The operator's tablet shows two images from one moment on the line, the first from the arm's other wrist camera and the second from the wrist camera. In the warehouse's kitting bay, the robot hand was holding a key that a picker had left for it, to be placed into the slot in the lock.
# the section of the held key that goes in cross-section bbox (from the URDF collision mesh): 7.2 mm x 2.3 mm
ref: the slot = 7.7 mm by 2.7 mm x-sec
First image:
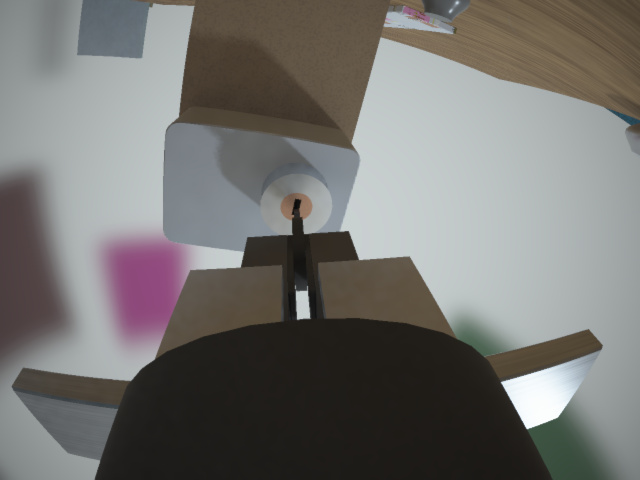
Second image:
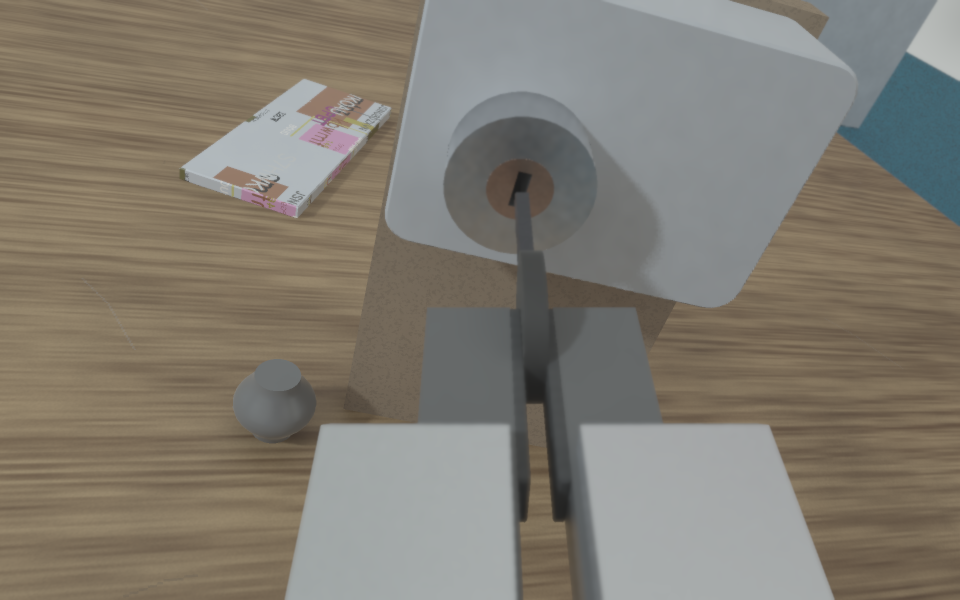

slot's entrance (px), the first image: [296, 207]
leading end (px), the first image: [296, 211]
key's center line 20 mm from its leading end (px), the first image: [298, 233]
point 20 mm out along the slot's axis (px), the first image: [299, 232]
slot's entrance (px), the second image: [520, 190]
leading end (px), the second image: [520, 199]
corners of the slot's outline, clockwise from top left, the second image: [518, 171], [532, 174], [521, 208], [507, 205]
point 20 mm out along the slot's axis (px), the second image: [522, 245]
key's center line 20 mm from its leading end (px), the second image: [526, 267]
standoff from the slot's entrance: 3.8 mm
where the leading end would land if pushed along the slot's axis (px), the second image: [520, 190]
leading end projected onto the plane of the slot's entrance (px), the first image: [296, 207]
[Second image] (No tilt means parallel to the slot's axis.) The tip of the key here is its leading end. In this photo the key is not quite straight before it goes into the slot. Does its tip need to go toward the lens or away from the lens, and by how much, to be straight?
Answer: Away from the lens, 6°
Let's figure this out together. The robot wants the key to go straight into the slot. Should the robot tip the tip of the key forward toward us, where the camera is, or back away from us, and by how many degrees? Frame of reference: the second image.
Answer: Back away from us, 6 degrees.
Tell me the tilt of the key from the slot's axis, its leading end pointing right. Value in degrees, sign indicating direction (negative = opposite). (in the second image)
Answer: -1
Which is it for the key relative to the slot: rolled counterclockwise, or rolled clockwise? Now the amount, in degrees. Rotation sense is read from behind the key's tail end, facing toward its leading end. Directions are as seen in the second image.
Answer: 14° counterclockwise
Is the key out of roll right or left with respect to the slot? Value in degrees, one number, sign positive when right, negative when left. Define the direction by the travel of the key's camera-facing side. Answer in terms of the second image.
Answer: -14
